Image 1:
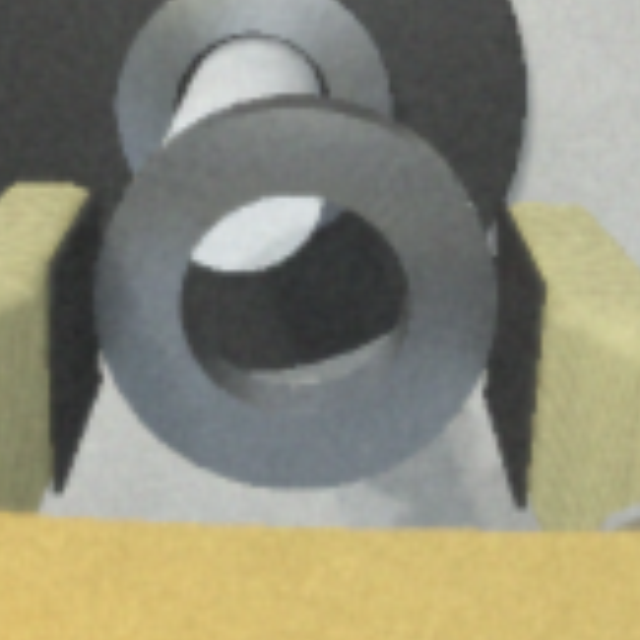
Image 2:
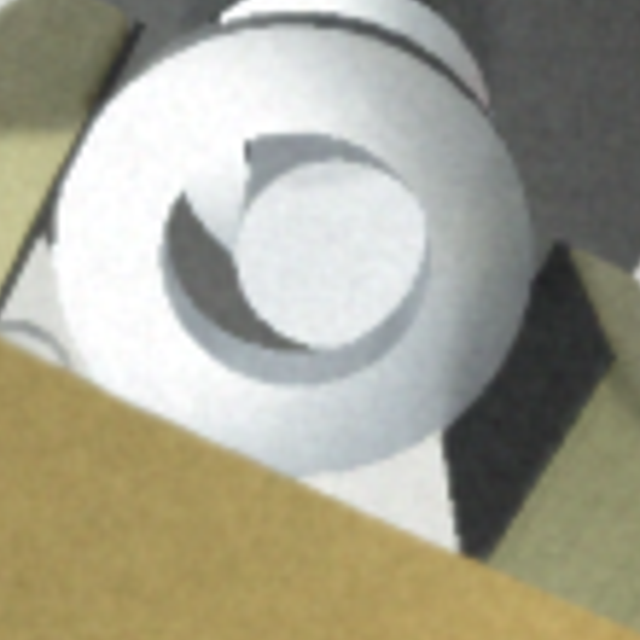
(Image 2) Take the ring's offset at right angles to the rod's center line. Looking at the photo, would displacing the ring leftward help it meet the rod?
No
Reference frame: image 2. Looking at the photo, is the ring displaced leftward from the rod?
Yes
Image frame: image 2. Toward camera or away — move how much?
7.5 mm away from the camera.
